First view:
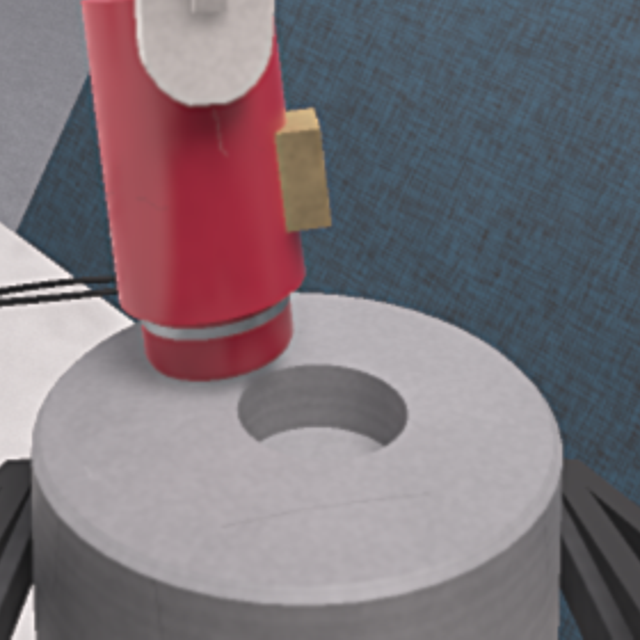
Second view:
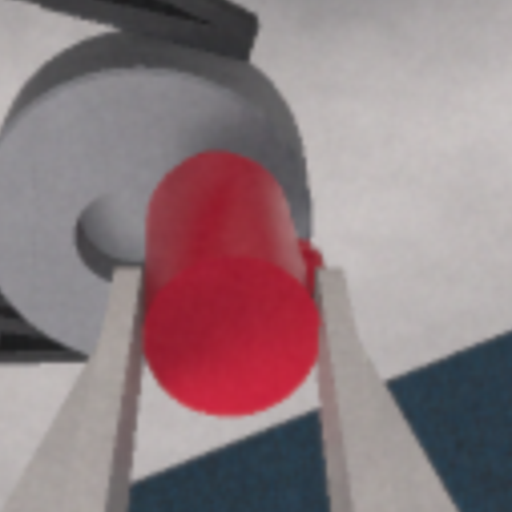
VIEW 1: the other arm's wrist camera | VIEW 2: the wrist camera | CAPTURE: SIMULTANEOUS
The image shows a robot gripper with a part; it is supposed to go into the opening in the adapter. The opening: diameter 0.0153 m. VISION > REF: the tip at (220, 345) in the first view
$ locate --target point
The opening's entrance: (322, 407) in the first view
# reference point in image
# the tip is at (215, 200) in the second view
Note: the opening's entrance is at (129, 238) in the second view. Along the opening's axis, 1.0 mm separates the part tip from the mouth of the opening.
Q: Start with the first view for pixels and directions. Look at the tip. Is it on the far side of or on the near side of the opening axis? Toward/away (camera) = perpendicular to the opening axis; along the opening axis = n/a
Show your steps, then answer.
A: The first view: tip at (220, 345), opening at (322, 407)
The second view: tip at (215, 200), opening at (129, 238)
Let g be the gap along the axis, d the offset away from the first view's camera, and s the offset to the right in the first view
s ≈ -9.6 mm
In the first view it looks 5.3 mm out along the axis: 0.87 g + 0.5 d + 0.03 s = 5.3
In the second view it looks 10.5 mm across the axis (right is positive): 0.99 d - 0.12 s = 10.5
Solving: g = 1.0 mm, d = 9.4 mm
So: Far side
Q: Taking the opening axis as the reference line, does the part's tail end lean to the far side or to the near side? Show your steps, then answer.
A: Tip at (220, 345)
20 mm back along its center line: (196, 148)
If it were straight, that would be at (220, 148)
The difference has a component of 1.6 px to the far side
At about 2.85 px/mm, that's 1.6 / 2.85 = 0.6 mm
Its tail end leans asin(0.6 / 20) = 2° that way, so its tip points to the near side
So: Far side
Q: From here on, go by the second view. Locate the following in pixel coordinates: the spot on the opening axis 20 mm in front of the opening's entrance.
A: (115, 325)
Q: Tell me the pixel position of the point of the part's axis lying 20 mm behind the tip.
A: (223, 268)
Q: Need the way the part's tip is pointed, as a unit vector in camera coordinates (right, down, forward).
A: [-0.06, -0.24, 0.97]
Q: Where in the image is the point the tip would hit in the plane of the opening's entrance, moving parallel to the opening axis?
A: (215, 197)
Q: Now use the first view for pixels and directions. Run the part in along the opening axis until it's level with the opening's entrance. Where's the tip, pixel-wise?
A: (220, 355)
